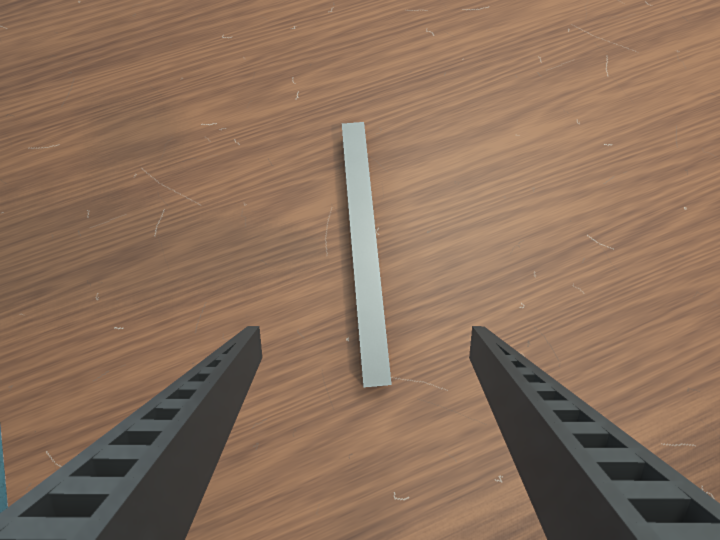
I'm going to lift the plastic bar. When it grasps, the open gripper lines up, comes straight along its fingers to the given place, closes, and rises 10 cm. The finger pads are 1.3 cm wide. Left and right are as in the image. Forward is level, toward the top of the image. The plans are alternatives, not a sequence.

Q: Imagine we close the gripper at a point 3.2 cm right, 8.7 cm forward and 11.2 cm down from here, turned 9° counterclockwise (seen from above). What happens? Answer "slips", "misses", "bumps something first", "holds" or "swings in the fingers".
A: bumps something first

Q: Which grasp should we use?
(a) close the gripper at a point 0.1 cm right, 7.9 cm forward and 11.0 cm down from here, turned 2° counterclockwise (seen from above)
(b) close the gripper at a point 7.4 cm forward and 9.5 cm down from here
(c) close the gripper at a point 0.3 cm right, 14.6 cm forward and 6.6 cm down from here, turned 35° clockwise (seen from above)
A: (a)

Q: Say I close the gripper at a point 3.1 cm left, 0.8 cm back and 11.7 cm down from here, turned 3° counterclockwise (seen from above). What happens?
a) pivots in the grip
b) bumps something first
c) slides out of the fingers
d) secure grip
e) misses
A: b
